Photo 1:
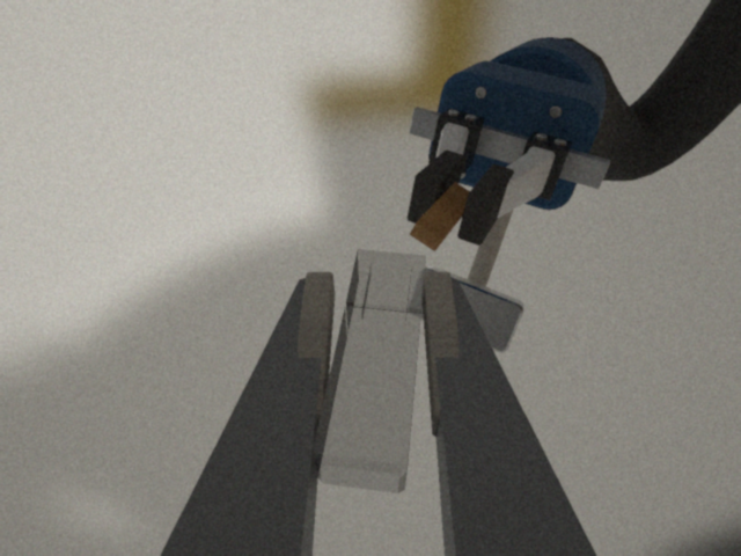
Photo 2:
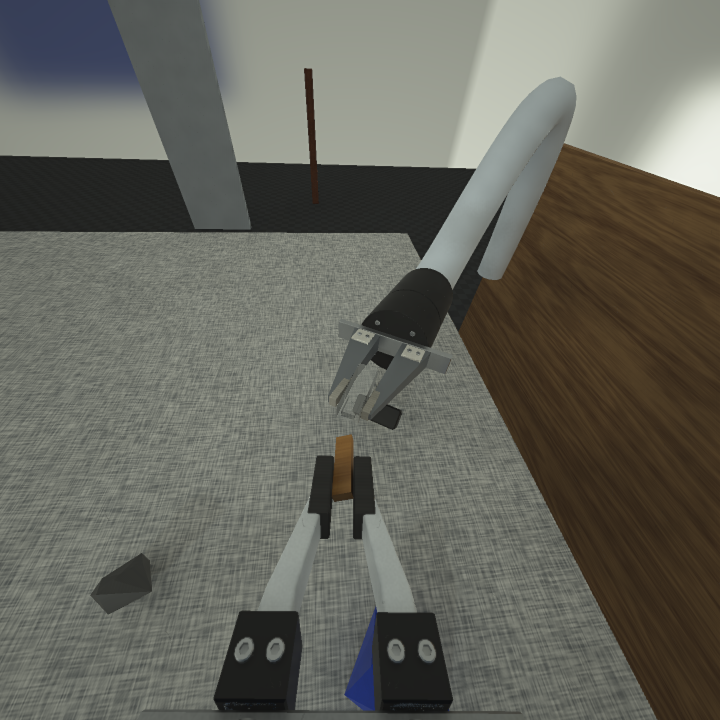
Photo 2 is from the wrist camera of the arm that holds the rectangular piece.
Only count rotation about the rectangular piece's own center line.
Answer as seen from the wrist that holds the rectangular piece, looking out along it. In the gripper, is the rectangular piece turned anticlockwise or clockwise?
anticlockwise

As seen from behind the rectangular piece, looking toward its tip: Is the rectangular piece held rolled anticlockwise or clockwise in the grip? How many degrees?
16° anticlockwise

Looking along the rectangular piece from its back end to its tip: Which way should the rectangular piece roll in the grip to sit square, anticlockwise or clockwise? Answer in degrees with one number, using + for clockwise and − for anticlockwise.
16
